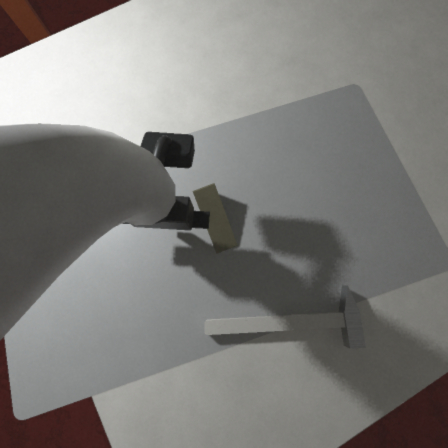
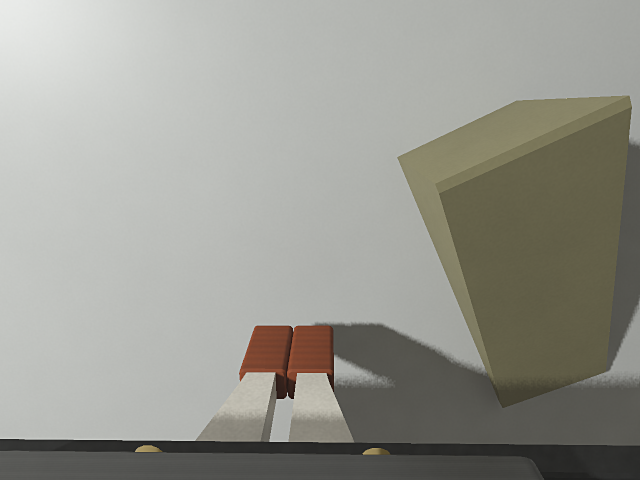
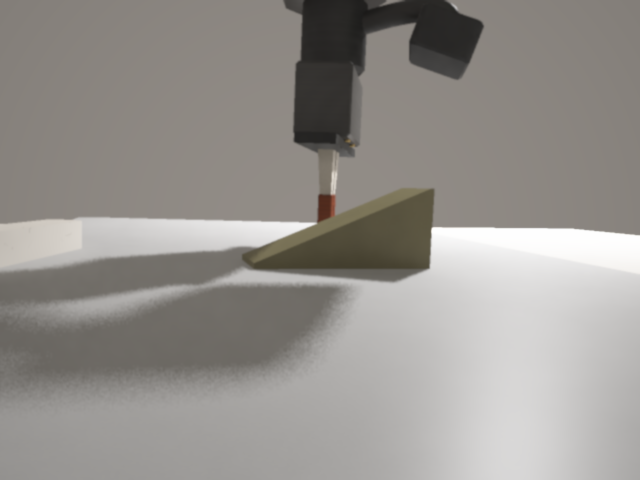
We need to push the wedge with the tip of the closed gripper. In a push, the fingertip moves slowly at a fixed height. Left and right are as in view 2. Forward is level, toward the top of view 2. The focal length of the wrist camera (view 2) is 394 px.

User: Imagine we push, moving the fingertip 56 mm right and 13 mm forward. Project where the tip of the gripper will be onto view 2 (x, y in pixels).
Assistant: (499, 298)

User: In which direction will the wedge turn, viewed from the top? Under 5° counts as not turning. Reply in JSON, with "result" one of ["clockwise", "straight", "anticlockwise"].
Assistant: {"result": "anticlockwise"}
